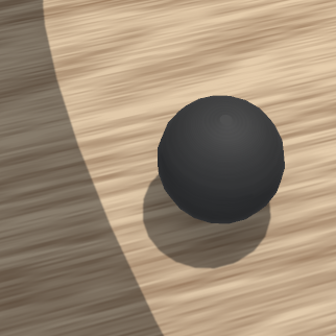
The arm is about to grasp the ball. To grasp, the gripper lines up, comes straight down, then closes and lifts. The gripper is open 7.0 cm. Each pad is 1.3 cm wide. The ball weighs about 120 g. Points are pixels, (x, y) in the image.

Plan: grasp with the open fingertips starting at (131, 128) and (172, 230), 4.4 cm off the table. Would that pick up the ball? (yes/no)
no
